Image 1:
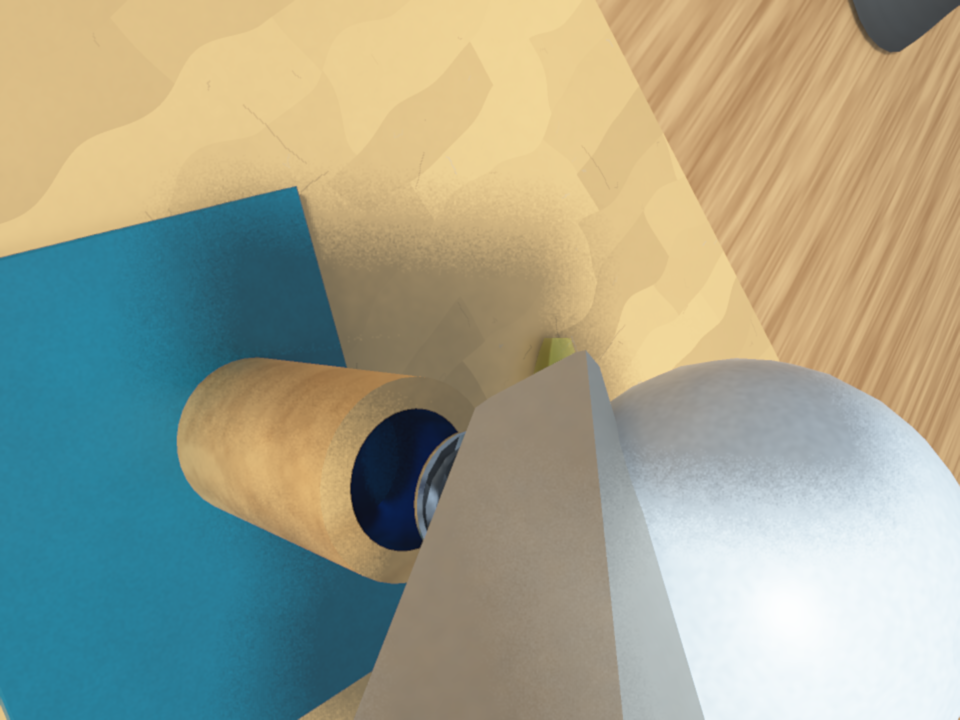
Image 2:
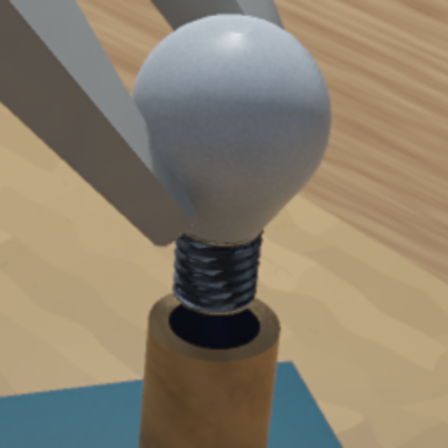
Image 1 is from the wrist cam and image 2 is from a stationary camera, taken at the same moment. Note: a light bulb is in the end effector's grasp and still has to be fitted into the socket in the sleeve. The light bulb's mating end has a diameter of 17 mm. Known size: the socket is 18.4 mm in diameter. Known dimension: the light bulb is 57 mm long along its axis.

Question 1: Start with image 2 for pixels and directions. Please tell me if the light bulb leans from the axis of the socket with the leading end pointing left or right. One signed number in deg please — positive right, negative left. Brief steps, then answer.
Leading end at (213, 293)
50 mm back along its center line: (235, 63)
If it were straight, that would be at (235, 63)
The difference has a component of 0.3 px left
At about 5.51 px/mm, that's 0.3 / 5.51 = 0.1 mm
Its tail end leans asin(0.1 / 50) = 0° that way
Answer: 0

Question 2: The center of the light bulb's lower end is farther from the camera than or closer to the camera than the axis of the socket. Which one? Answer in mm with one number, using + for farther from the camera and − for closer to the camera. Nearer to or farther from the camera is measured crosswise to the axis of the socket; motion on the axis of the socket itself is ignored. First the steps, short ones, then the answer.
Image 2: leading end at (213, 293), socket at (214, 323)
Image 1: leading end at (467, 495), socket at (412, 479)
Let g be the gap along the axis, d the offset away from image 2's camera, and s the offset to the right in image 2
s ≈ -0.7 mm
In image 2 it looks 5.8 mm out along the axis: 0.83 g + 0.56 d = 5.8
In image 1 it looks 7.0 mm out along the axis: 0.59 g - 0.78 d - 0.22 s = 7.0
Solving: g = 8.5 mm, d = -2.3 mm
Answer: -2.3

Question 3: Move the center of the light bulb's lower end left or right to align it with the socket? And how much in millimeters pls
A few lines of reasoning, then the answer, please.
Leading end at (213, 293), socket at (214, 323)
Gap along the axis ≈ 8.6 mm
Pushed straight in, it lands at (210, 329)
Its miss has a component of 3.4 px left
Scale that way ≈ 5.06 px/mm
Offset = 3.4 / 5.06 = 0.7 mm
Answer: Right, 0.7 mm
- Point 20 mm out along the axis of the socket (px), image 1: (515, 508)
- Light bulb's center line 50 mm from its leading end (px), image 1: (866, 608)
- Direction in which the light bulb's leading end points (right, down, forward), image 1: [-0.63, -0.05, 0.77]
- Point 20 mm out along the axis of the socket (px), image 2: (222, 237)
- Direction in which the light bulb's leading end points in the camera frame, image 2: [-0.08, 0.80, 0.60]
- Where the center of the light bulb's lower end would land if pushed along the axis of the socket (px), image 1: (426, 484)
